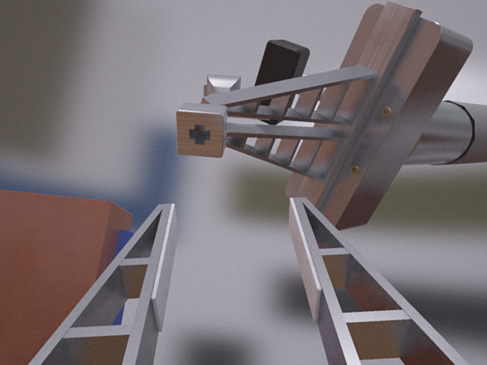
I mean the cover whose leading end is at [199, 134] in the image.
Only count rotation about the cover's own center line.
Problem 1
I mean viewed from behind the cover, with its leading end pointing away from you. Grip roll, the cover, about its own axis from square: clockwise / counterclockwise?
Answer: clockwise
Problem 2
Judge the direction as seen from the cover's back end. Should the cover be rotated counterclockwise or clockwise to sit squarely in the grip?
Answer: counterclockwise
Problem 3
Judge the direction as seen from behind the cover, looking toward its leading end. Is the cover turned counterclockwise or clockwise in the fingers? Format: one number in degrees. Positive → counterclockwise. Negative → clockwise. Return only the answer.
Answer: -15
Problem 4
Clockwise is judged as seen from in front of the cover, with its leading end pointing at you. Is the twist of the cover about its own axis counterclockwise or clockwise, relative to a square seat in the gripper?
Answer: counterclockwise
